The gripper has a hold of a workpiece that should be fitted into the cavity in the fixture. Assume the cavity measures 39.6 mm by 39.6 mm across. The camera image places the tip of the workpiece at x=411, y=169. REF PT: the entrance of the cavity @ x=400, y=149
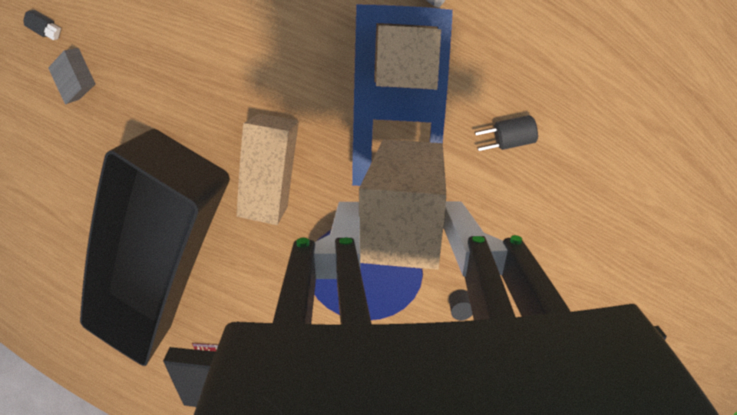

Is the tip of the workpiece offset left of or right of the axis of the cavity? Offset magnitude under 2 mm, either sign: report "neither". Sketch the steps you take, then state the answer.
Tip at x=411, y=169, cavity at x=400, y=149
Gap along the axis ≈ 41.2 mm
Pushed straight in, it lands at x=408, y=149
Its miss has a component of 7.7 px right
Scale that way ≈ 1.46 px/mm
Offset = 7.7 / 1.46 = 5.3 mm
Answer: right
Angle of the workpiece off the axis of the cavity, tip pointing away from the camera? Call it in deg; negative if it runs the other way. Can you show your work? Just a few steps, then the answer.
If it were straight, the workpiece would be seen about 20° from end-on
It's seen about 19° from end-on
Its back end leans 20 - 19 = 1° toward the camera, so its tip points away from the camera
Answer: 1
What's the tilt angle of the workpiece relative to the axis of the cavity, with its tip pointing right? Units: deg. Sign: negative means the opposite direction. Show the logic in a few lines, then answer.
Tip at x=411, y=169
50 mm back along its center line: x=405, y=203
If it were straight, that would be at x=416, y=204
The difference has a component of 10.7 px left
At about 2.12 px/mm, that's 10.7 / 2.12 = 5.0 mm
Its back end leans asin(5.0 / 50) = 6° that way, so its tip points right
Answer: 6
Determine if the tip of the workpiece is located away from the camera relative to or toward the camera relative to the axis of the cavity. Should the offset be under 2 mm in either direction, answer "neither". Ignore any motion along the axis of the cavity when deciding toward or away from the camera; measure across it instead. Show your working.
Tip at x=411, y=169, cavity at x=400, y=149
Gap along the axis ≈ 41.2 mm
Pushed straight in, it lands at x=408, y=149
Its miss has a component of 1.2 px away from the camera
Scale that way ≈ 1.4 px/mm
Offset = 1.2 / 1.4 = 0.9 mm
Answer: neither
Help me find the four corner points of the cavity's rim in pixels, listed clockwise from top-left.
x=372, y=119, x=431, y=122, x=427, y=177, x=370, y=174
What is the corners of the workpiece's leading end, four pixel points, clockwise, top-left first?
x=382, y=139, x=442, y=143, x=438, y=198, x=381, y=194
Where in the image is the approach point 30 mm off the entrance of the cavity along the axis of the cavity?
x=401, y=163
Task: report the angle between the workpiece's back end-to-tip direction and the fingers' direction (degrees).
11 deg
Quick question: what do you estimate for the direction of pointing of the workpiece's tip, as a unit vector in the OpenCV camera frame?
[0.16, -0.41, 0.90]
